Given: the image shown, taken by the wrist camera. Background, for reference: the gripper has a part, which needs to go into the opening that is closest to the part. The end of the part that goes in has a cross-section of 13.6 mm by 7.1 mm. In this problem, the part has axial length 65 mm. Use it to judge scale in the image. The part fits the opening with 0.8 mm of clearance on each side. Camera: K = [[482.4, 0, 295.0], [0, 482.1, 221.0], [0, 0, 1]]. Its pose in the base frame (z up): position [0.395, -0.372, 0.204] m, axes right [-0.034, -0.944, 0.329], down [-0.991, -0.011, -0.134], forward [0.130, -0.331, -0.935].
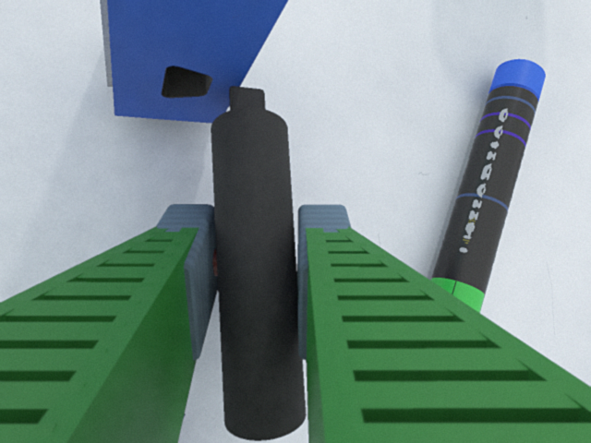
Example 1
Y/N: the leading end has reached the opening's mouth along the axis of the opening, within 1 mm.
yes
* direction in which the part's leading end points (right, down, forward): [-0.06, -0.99, 0.11]
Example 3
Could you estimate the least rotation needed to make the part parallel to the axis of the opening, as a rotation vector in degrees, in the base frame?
[0, 1, -2]
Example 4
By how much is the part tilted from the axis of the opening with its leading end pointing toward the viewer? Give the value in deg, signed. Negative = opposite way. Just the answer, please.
1
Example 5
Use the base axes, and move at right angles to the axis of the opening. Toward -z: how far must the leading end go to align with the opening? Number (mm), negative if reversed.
-2.5
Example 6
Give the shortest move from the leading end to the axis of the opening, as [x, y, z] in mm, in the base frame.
[0.0, 13.0, 2.5]
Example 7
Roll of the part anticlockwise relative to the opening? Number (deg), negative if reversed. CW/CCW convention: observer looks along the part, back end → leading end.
17
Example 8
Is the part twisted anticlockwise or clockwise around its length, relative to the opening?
anticlockwise
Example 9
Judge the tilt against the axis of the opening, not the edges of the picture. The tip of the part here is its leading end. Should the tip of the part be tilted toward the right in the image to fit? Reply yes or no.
yes
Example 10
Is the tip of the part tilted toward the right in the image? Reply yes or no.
no
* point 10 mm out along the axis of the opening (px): [187, 133]
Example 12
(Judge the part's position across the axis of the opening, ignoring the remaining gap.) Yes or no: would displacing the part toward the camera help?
Yes
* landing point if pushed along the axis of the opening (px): [248, 95]
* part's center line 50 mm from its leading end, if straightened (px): [253, 339]
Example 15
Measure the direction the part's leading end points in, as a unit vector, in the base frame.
[1.00, 0.04, 0.01]
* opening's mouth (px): [186, 84]
